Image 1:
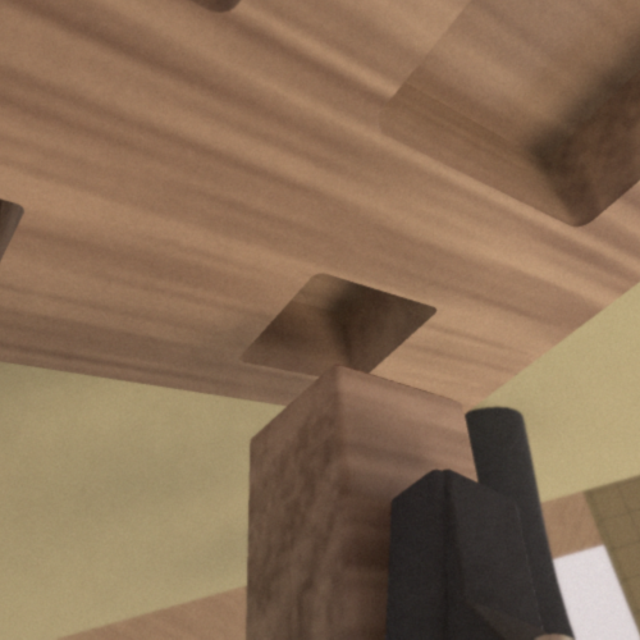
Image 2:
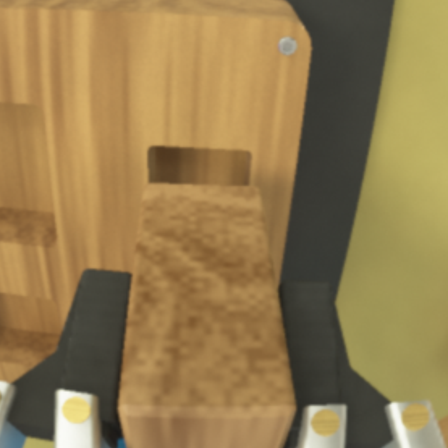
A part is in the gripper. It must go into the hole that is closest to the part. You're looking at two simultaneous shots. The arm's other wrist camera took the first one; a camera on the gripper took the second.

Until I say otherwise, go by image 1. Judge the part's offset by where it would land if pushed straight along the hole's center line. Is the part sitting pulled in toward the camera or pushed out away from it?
Pushed out away from the camera, 1 mm.

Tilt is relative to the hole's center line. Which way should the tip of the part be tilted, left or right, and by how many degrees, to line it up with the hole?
Left, 6 degrees

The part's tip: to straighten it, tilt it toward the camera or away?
Toward, by 2°.

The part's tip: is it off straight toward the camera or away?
Away, by 2°.

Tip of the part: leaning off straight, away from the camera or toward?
Away
